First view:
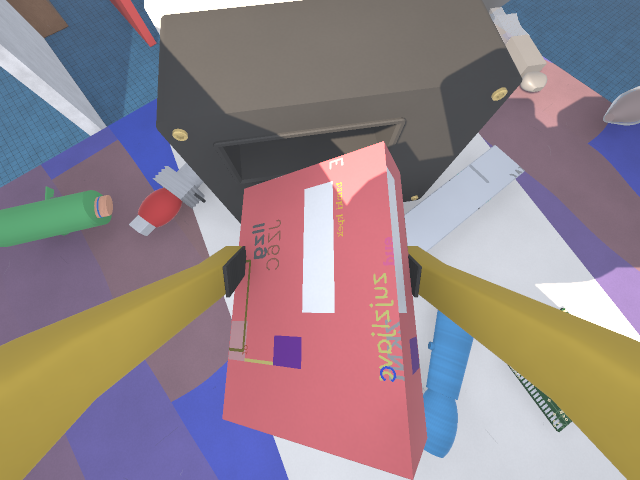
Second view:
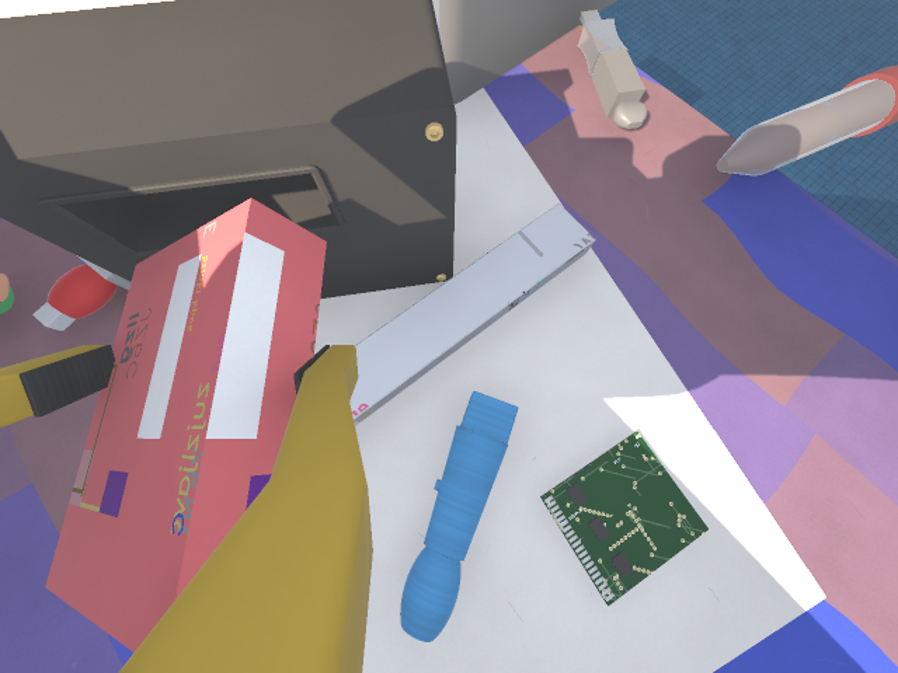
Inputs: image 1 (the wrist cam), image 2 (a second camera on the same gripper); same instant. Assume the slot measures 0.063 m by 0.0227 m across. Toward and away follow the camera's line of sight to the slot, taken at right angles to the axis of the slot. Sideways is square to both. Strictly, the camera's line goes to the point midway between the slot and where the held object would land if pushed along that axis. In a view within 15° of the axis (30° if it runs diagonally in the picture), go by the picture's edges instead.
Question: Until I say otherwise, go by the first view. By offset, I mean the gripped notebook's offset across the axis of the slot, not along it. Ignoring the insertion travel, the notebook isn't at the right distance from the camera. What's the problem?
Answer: It's too far from the camera.

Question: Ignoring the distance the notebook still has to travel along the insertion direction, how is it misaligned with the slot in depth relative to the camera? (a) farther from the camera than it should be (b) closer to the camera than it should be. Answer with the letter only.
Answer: a

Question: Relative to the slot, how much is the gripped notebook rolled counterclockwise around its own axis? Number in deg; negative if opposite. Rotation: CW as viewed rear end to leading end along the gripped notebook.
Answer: 31

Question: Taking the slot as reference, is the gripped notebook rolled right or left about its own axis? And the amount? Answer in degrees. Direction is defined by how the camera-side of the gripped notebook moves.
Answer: Left, 31 degrees

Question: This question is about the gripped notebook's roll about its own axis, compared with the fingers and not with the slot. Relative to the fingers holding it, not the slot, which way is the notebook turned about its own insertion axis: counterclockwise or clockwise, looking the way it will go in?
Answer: Counterclockwise

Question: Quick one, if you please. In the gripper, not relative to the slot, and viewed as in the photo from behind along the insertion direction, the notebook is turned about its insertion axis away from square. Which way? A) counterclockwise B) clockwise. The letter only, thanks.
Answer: A

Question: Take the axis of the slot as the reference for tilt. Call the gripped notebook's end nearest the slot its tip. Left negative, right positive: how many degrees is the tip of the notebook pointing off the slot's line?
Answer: 9°

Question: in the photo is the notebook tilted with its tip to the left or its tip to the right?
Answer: right
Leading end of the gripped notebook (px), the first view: (317, 180)
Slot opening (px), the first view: (312, 156)
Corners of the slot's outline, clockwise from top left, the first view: (222, 148), (397, 125), (382, 162), (242, 182)
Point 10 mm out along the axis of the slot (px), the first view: (316, 178)
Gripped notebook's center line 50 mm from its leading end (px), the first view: (316, 308)
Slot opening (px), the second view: (215, 219)
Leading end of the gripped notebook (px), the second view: (225, 253)
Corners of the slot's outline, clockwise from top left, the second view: (57, 208), (310, 176), (338, 228), (136, 255)
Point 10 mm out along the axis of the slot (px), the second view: (213, 250)
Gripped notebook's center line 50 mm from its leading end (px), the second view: (189, 432)
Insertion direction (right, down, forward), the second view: [-0.15, -0.95, 0.28]
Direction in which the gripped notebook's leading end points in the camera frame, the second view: [0.00, -0.96, 0.28]
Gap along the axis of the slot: 8.5 mm
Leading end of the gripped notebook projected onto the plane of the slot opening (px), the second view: (226, 228)
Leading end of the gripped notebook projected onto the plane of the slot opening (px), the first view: (314, 162)

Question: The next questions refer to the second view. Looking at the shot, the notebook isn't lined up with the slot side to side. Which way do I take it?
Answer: Left

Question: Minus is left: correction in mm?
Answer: -2.8 mm
